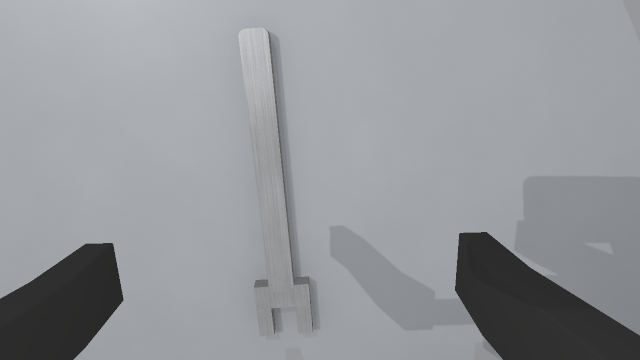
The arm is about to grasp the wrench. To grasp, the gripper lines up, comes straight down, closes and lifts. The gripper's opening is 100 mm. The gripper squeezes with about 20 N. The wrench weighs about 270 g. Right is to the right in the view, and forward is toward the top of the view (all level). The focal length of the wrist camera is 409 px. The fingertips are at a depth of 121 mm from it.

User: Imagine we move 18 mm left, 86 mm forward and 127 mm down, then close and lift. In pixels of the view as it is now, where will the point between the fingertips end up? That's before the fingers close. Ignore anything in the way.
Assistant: (266, 7)

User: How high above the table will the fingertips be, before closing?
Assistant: 10 mm

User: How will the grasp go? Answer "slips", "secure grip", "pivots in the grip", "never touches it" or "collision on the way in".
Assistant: never touches it
